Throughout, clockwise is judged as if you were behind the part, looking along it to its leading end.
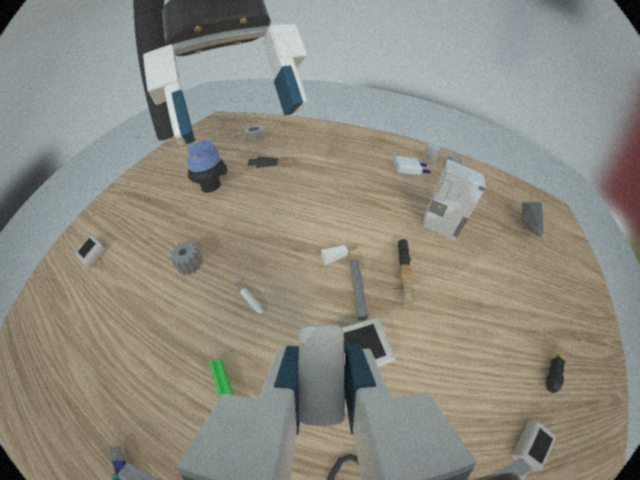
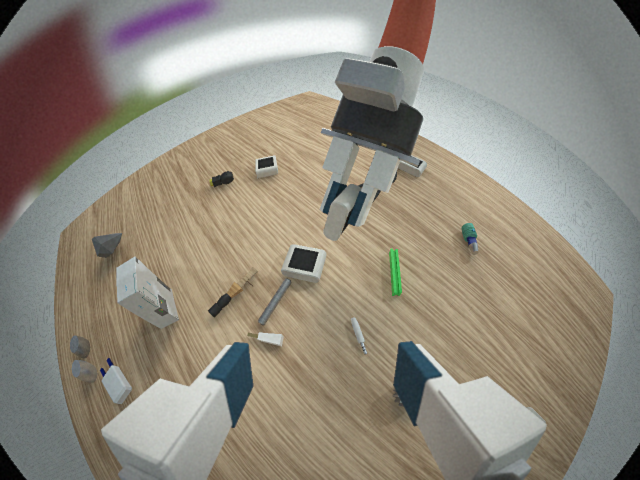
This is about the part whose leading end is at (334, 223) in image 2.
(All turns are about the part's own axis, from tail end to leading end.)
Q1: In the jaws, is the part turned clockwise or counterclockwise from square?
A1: counterclockwise

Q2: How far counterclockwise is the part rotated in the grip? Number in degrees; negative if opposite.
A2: +6
